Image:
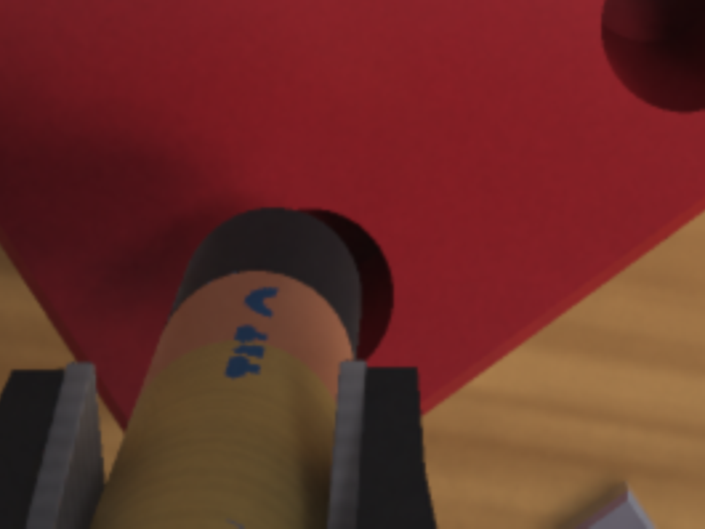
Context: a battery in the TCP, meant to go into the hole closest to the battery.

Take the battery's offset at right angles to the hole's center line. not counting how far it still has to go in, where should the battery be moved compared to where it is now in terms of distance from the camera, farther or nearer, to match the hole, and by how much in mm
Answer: farther, 3.8 mm
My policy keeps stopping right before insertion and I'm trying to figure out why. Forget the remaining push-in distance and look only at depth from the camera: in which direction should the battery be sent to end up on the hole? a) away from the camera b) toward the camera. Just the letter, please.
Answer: a
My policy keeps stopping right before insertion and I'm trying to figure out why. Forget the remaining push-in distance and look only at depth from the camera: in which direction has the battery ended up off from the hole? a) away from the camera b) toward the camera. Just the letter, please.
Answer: b
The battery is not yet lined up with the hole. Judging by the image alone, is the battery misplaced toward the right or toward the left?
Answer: Toward the left
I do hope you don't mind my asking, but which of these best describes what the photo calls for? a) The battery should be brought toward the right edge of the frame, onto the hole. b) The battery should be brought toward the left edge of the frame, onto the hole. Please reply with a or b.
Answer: a
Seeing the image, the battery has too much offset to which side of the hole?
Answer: The left
